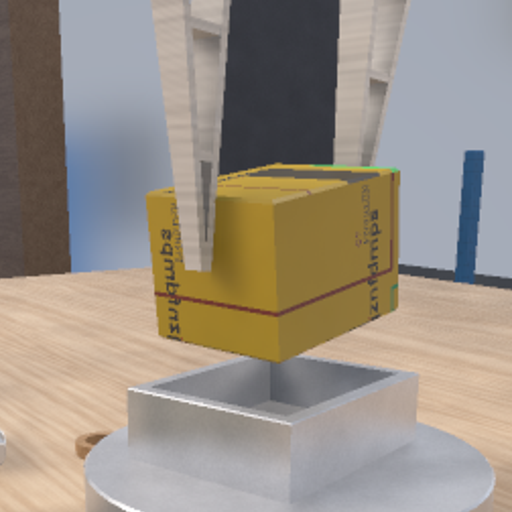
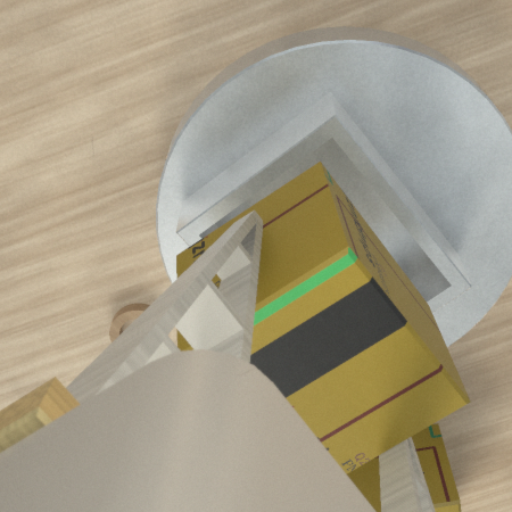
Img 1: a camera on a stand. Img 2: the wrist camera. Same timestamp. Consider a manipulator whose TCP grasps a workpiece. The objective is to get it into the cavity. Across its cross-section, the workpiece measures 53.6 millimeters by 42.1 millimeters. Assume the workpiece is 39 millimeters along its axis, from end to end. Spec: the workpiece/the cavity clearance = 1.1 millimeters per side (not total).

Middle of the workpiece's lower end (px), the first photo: (280, 324)
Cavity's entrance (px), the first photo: (277, 379)
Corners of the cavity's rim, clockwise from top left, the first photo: (149, 387), (270, 352), (398, 373), (286, 416)
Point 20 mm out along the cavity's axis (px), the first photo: (279, 307)
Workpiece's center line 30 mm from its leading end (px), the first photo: (276, 215)
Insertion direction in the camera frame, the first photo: [0.01, 0.96, 0.28]
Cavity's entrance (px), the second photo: (328, 261)
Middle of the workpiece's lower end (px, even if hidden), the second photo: (307, 279)
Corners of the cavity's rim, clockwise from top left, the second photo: (198, 235), (332, 137), (451, 285), (325, 369)
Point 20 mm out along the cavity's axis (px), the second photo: (333, 298)
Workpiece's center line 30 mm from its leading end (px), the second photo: (326, 354)
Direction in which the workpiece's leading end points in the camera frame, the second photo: [-0.16, -0.50, 0.85]
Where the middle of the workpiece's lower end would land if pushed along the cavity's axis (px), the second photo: (305, 253)
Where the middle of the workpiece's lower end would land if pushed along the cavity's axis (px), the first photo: (279, 374)
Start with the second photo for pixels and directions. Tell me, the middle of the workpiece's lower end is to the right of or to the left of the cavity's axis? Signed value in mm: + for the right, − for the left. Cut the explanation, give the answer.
-5.9
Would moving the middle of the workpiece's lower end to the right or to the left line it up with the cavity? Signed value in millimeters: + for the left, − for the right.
-5.9
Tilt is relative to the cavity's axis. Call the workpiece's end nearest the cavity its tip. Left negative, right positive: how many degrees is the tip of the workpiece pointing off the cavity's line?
-5°
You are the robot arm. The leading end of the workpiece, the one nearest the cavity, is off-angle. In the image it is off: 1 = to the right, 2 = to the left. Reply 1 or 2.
2
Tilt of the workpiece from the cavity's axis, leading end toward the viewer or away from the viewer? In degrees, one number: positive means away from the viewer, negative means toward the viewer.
-6
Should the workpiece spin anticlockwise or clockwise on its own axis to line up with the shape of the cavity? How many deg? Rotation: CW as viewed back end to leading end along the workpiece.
Anticlockwise, 4°
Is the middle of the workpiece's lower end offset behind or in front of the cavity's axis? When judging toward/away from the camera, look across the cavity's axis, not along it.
In front
